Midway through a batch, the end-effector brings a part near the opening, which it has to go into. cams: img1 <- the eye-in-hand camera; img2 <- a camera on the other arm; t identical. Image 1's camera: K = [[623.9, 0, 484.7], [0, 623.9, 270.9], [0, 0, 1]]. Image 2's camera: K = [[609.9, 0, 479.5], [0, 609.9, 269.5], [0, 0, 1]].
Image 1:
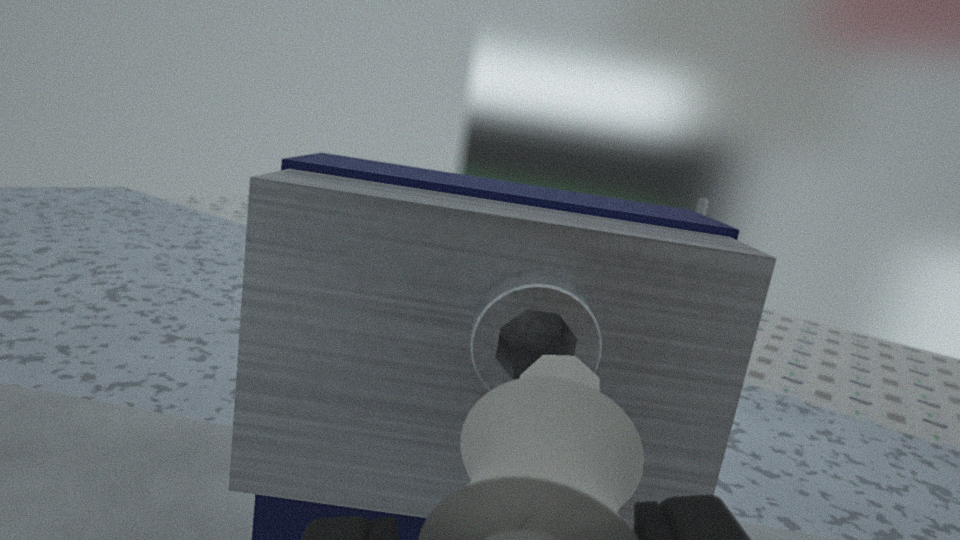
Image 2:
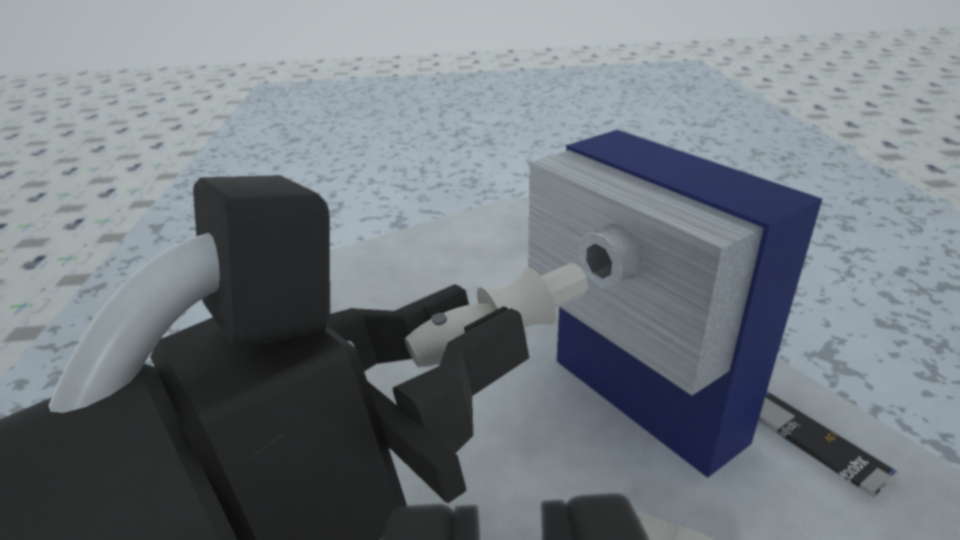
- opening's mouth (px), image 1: (536,348)
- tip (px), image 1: (560,385)
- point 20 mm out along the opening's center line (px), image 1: (547,401)
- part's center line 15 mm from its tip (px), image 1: (550,447)
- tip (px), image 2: (579,277)
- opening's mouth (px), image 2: (598,261)
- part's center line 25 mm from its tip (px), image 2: (516,306)
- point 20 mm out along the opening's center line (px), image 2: (556,280)
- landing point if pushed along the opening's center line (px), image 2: (604,266)
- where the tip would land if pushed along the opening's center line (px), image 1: (552,356)
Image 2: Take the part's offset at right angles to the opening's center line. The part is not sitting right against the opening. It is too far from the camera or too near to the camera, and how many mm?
Too near to the camera, by 1.5 mm.
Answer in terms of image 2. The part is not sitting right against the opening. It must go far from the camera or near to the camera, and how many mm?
Far from the camera, by 1.5 mm.
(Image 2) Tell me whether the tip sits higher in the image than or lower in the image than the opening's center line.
lower
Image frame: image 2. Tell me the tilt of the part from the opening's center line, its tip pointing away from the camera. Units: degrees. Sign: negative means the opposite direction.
-13
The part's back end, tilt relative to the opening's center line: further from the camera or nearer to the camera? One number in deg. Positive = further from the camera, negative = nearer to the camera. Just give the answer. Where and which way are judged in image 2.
13
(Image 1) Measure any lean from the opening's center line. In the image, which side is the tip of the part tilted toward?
Right
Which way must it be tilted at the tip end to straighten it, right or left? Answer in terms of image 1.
left
